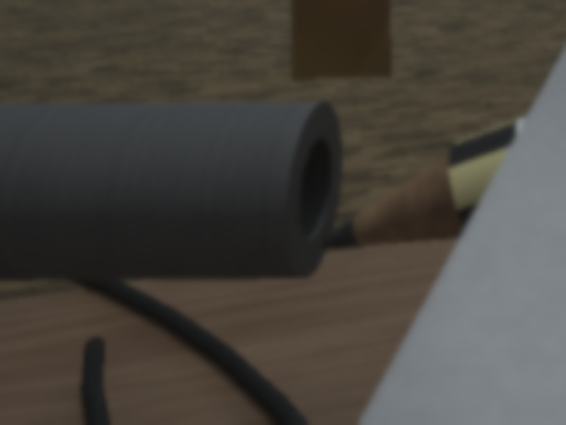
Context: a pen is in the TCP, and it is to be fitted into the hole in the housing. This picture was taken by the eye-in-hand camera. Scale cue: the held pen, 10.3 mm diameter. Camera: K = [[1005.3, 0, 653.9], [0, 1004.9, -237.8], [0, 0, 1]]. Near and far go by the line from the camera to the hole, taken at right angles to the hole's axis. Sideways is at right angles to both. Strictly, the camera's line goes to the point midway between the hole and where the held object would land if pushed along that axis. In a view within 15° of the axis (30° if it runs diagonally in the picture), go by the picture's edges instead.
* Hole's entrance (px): (316, 187)
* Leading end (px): (323, 243)
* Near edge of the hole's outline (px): (300, 186)
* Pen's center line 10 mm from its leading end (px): (413, 211)
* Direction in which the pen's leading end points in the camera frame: [-0.94, 0.34, 0.01]
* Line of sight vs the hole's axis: 72°
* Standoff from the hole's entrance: 6.7 mm
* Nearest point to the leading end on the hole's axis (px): (371, 187)
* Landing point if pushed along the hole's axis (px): (259, 244)

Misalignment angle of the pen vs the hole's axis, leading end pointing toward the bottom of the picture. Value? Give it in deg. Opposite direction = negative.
17

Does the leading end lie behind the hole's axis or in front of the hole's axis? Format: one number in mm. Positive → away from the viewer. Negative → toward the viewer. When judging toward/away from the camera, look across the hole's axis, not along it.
-16.1
